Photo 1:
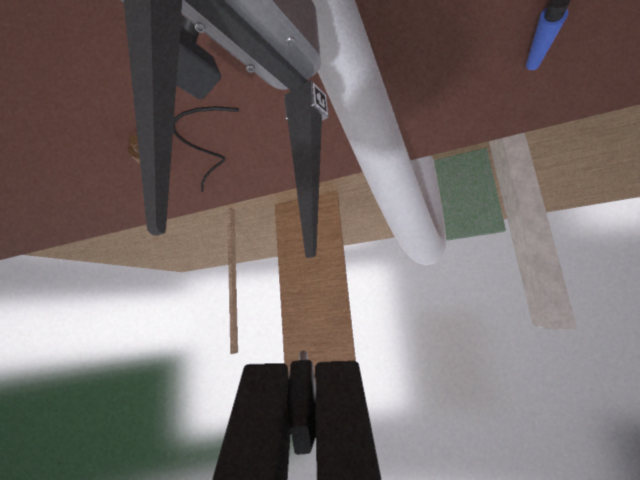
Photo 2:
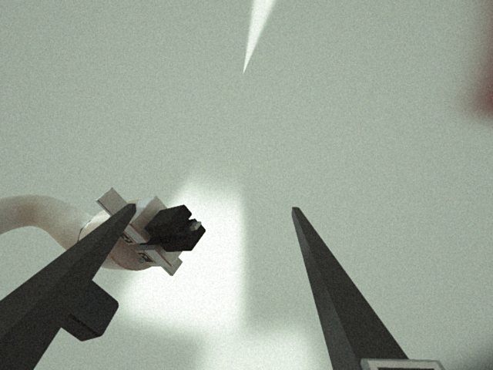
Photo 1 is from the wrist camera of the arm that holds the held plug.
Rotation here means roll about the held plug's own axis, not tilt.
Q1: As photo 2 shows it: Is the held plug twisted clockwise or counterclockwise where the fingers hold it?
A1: Clockwise

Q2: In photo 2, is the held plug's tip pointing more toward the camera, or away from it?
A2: Toward
